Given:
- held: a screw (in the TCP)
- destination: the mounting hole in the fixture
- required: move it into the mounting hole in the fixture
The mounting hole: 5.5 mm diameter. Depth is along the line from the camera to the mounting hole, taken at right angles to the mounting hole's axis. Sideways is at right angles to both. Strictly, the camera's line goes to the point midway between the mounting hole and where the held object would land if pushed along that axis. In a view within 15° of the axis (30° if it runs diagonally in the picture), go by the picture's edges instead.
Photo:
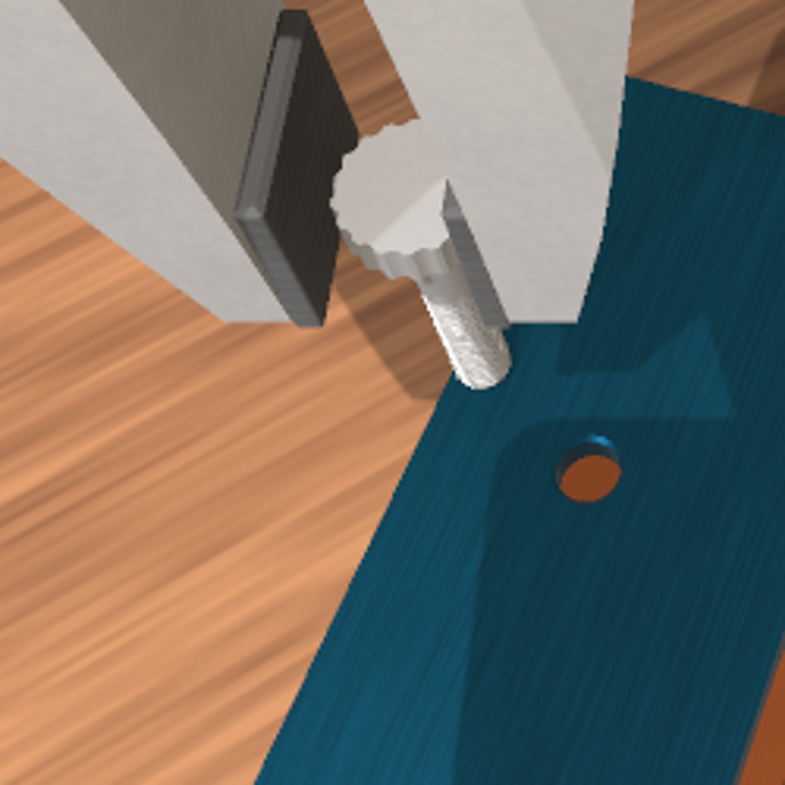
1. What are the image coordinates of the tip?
x=483, y=364

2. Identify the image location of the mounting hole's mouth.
x=587, y=469

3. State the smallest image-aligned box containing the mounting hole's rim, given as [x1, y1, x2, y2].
[555, 440, 619, 499]

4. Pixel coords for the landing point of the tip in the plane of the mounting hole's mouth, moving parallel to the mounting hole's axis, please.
x=485, y=370

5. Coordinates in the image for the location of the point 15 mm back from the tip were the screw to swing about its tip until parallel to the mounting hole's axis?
x=449, y=281

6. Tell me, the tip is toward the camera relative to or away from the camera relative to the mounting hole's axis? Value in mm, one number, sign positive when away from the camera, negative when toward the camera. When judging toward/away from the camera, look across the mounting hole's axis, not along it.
12.6

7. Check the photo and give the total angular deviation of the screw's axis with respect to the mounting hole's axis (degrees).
0°
